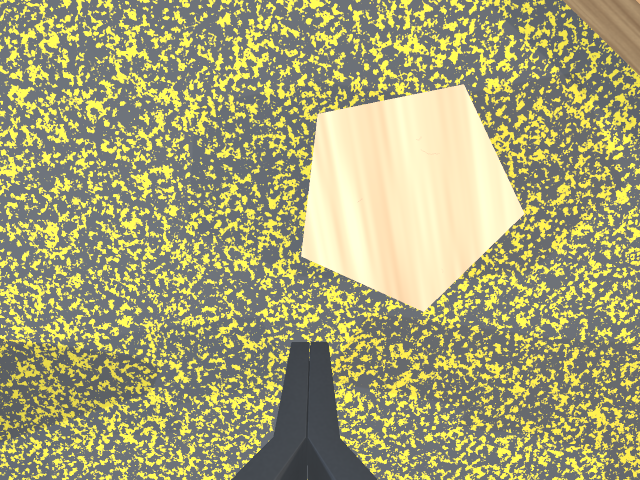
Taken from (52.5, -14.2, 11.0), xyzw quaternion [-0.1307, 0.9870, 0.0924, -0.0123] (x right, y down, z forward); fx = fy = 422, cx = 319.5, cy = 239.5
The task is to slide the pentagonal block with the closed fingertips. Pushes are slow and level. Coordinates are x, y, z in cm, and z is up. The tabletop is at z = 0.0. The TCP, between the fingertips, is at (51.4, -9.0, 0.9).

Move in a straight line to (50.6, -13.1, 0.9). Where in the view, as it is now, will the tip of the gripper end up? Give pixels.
(380, 227)

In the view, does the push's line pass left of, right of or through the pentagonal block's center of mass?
Through it

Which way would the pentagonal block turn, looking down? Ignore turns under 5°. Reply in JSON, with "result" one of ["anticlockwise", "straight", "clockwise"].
{"result": "straight"}

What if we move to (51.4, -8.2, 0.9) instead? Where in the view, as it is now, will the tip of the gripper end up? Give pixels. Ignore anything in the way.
(302, 395)
